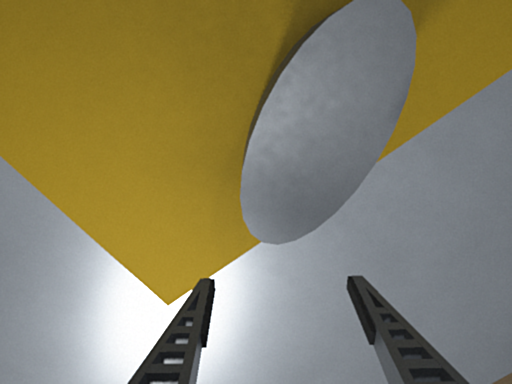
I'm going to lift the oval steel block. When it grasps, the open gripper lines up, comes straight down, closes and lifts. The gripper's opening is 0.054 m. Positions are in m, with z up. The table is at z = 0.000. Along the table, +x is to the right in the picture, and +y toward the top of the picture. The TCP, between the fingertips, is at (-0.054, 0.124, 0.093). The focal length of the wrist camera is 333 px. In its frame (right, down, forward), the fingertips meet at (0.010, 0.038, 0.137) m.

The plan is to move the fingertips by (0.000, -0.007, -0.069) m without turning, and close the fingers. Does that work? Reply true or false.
false

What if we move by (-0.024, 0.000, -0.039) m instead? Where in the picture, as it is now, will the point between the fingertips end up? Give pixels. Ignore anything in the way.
(229, 236)
